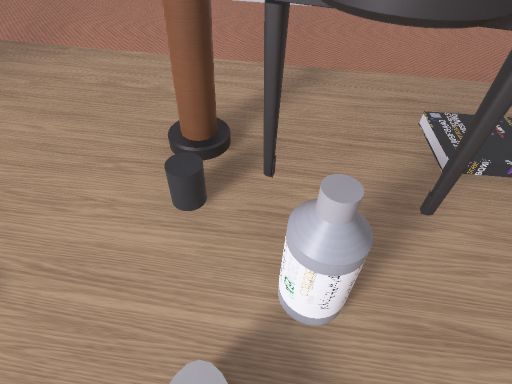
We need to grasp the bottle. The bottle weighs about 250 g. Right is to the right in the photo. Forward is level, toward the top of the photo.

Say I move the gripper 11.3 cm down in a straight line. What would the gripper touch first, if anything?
The bottle
